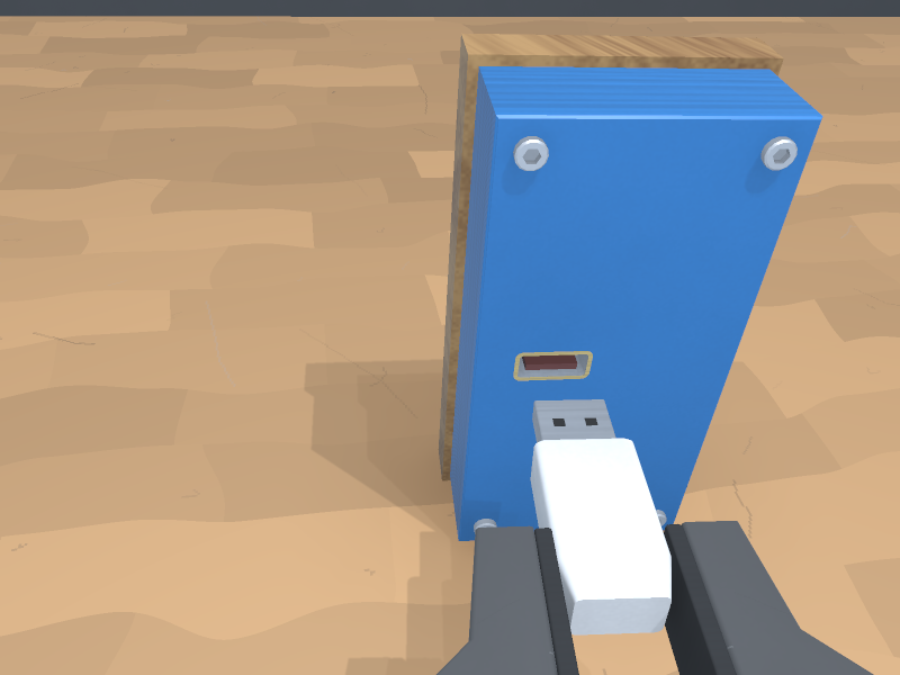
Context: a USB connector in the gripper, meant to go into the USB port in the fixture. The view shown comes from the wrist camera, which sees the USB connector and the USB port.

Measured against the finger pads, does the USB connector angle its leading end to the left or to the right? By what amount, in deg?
0 degrees
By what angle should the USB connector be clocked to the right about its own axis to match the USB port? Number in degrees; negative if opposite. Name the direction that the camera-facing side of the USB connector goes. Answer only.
2
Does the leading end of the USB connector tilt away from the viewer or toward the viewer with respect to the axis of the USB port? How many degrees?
away, 4 degrees
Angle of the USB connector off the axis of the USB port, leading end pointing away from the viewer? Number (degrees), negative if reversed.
4
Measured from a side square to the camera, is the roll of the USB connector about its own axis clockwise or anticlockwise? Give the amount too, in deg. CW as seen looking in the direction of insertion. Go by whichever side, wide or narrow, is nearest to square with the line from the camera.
clockwise, 16 degrees
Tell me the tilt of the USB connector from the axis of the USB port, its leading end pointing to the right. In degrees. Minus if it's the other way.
2
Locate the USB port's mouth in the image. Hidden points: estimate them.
[552, 365]
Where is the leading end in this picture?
[567, 409]
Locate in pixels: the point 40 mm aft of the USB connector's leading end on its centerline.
[619, 615]
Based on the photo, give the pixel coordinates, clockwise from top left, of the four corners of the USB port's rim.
[520, 356], [589, 354], [584, 375], [517, 377]
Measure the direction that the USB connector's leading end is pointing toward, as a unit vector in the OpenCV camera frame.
[-0.05, -0.59, 0.80]
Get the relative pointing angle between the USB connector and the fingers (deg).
0 degrees
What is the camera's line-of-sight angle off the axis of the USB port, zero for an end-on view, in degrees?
43 degrees
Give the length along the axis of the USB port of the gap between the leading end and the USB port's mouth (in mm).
11.2 mm
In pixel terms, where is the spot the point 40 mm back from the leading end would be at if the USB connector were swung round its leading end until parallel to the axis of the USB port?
[633, 623]
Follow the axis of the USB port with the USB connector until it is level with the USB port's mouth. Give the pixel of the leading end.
[554, 365]
